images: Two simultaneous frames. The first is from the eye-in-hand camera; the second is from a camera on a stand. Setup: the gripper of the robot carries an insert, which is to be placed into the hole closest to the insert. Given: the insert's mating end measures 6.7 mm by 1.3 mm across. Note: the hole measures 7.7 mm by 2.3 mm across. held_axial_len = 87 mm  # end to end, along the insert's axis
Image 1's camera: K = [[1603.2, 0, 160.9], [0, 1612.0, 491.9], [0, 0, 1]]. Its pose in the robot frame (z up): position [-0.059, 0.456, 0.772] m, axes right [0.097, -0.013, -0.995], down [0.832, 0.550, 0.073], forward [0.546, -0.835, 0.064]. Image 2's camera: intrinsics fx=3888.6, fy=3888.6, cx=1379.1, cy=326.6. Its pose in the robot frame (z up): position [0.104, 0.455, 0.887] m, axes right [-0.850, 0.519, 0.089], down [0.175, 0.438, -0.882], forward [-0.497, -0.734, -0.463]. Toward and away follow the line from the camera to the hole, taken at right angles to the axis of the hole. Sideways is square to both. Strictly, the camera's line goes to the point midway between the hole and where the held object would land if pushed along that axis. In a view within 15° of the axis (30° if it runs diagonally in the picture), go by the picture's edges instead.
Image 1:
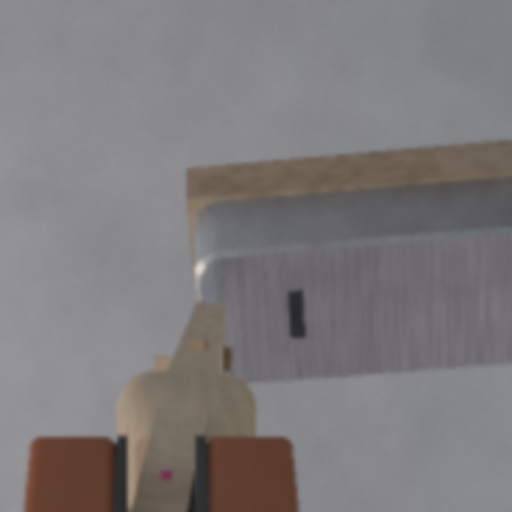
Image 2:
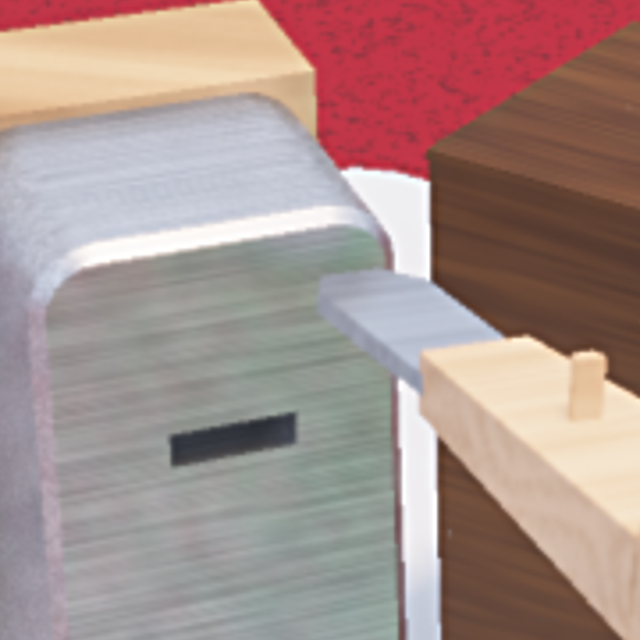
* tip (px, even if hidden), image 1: (219, 283)
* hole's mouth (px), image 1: (296, 314)
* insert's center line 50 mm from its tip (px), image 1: (188, 435)
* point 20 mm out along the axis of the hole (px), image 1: (305, 383)
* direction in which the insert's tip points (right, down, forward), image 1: [0.10, -0.46, 0.88]
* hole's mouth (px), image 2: (234, 439)
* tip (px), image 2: (349, 277)
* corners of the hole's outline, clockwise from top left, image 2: (169, 435), (296, 411), (297, 444), (171, 468)
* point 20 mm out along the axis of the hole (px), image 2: (340, 601)
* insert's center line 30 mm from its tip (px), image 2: (587, 463)
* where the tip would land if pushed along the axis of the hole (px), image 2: (339, 264)
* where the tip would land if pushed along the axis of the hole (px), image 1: (219, 277)
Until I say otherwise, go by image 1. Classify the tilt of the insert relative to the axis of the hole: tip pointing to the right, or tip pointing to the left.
right
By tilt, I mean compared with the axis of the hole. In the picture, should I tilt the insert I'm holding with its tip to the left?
Yes
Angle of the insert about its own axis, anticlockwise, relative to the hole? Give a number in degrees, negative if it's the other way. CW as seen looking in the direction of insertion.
-6
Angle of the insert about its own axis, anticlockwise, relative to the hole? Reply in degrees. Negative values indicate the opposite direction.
-6
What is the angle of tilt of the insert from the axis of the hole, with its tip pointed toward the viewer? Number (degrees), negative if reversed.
-7
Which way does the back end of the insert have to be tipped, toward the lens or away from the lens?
Away from the lens
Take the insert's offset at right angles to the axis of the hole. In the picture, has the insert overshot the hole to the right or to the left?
It has overshot to the left.
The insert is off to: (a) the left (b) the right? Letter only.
a
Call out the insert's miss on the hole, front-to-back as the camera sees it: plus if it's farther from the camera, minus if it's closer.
-7.0 mm
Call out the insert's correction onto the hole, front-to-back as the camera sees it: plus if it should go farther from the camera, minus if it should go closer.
+7.0 mm
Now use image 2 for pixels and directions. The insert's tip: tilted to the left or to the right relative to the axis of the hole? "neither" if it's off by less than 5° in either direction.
left
